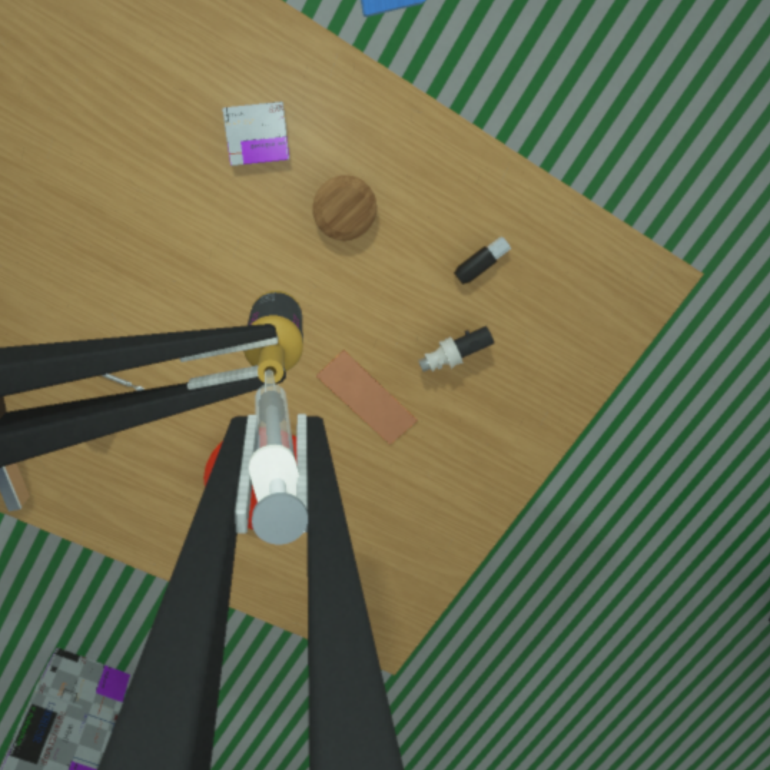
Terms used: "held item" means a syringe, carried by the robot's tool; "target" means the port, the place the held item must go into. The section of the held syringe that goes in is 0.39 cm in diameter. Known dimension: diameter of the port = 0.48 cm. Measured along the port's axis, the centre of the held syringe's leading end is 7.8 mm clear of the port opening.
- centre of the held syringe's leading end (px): (269, 374)
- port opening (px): (270, 372)
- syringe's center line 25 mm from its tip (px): (271, 400)
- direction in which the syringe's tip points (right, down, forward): [-0.11, -0.30, 0.95]
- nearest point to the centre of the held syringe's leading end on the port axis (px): (269, 380)
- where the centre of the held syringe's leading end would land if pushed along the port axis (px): (269, 366)
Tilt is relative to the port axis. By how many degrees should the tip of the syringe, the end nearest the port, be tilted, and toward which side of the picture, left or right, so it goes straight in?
4° to the right
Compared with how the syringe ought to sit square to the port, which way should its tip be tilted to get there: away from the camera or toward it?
Toward it
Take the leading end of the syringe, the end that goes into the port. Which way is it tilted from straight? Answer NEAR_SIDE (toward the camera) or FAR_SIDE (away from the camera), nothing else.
FAR_SIDE
